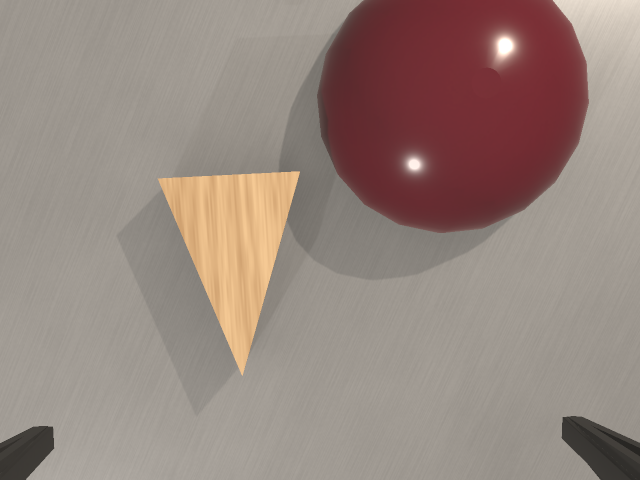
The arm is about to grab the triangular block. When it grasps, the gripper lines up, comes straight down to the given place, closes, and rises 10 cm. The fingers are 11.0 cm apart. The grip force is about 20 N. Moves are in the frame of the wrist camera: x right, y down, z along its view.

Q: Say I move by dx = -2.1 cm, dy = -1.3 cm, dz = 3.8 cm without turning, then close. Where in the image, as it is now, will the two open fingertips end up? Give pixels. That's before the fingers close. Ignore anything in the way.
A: (36, 344) and (432, 339)

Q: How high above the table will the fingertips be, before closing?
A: 0.7 cm

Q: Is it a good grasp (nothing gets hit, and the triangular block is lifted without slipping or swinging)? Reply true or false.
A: true

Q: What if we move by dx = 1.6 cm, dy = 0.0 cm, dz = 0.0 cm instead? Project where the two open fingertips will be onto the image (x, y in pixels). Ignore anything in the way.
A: (128, 437) and (633, 427)
